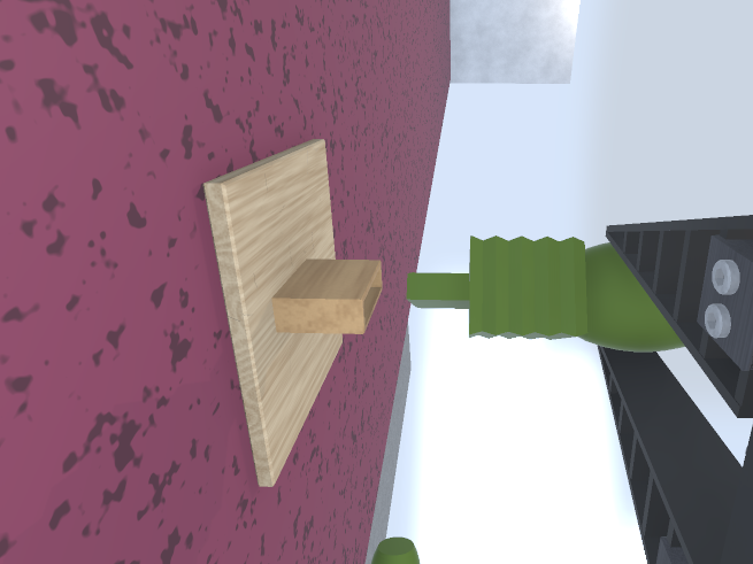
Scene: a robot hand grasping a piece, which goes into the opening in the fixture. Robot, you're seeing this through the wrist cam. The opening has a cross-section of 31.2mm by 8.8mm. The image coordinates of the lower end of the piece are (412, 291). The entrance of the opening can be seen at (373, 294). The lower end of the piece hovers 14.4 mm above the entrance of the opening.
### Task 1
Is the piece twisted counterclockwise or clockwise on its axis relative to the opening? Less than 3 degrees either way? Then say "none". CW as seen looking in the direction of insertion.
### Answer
Clockwise

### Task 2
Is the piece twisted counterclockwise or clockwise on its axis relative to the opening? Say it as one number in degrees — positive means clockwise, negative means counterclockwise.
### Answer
31.7

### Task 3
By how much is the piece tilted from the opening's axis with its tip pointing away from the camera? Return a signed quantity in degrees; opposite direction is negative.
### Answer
0.0

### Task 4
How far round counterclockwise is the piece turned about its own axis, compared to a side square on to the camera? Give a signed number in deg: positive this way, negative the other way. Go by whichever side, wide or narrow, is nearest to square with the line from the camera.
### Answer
-6.7

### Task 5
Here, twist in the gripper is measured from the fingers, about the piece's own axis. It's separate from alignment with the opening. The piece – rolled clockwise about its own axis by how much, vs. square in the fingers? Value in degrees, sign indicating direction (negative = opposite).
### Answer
31.7

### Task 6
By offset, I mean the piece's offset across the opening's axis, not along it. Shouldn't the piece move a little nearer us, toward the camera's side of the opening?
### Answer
No

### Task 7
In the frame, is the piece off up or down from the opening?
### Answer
up
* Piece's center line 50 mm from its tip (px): (557, 294)
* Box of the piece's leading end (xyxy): [406, 273, 416, 307]
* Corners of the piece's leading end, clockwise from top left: (407, 273), (416, 285), (415, 307), (406, 299)
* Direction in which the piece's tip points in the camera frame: [-1.00, -0.02, 0.02]
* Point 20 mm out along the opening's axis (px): (429, 294)
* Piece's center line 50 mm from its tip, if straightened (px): (557, 294)
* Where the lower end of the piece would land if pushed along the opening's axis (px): (370, 291)
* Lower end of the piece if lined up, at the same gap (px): (413, 294)
